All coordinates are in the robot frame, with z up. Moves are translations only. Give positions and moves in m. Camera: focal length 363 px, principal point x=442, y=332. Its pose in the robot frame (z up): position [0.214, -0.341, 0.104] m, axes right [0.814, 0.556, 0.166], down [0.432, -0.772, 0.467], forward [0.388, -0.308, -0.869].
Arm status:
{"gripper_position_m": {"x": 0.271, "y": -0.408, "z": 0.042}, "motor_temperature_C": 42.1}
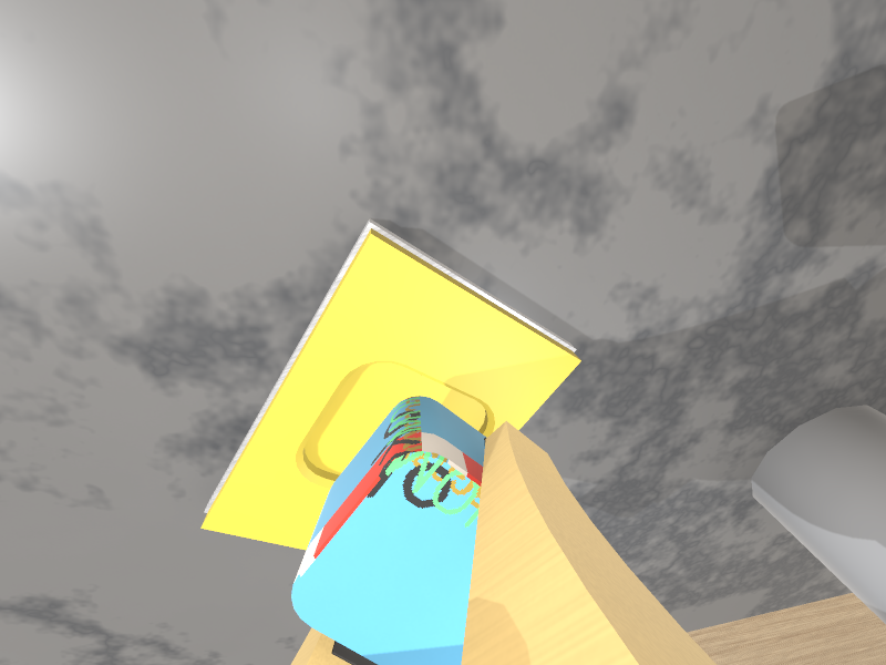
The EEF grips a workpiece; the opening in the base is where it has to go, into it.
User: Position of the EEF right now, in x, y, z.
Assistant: {"x": 0.271, "y": -0.408, "z": 0.042}
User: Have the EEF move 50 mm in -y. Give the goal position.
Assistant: {"x": 0.271, "y": -0.458, "z": 0.042}
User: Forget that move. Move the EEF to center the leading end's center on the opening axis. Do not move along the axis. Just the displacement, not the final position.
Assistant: {"x": -0.005, "y": -0.005, "z": 0.000}
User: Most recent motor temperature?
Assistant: 42.1 C
